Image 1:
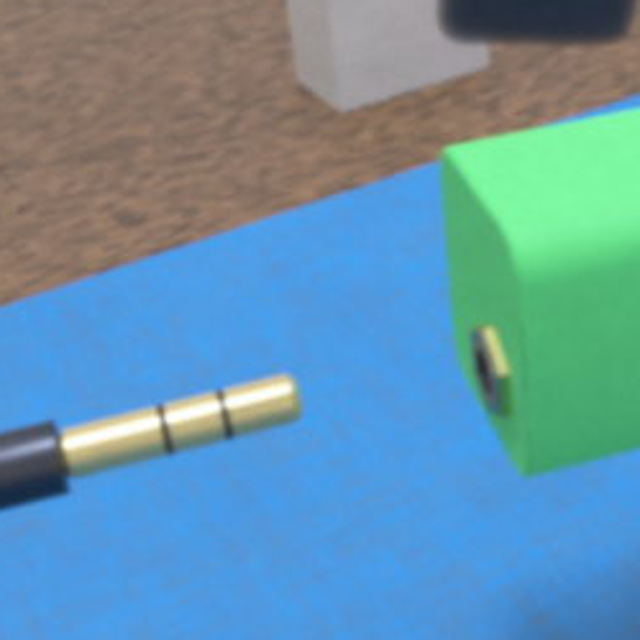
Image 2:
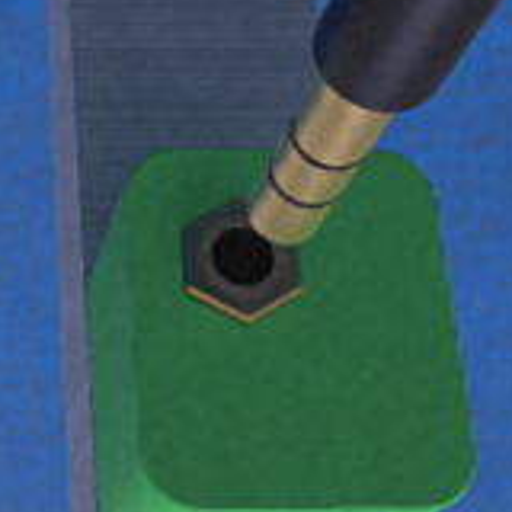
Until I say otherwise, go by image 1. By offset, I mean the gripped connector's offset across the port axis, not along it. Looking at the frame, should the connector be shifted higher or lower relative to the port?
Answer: Lower

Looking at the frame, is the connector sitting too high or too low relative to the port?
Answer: Too high

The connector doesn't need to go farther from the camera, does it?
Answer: Yes, it does.
